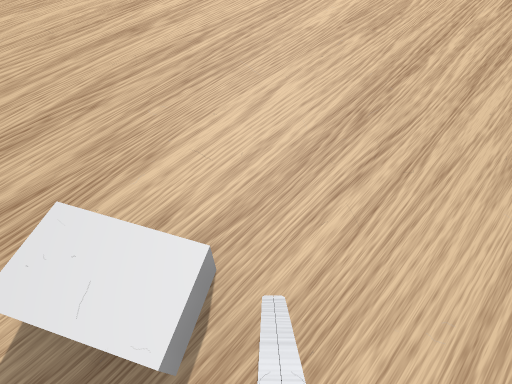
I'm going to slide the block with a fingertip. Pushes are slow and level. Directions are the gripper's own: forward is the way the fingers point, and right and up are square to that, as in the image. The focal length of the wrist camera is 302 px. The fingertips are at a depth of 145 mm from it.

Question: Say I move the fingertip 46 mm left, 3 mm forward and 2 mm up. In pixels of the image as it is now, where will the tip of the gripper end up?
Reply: [178, 292]

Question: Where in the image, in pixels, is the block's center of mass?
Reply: [113, 284]

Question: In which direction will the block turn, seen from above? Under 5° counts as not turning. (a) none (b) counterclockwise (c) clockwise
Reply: a
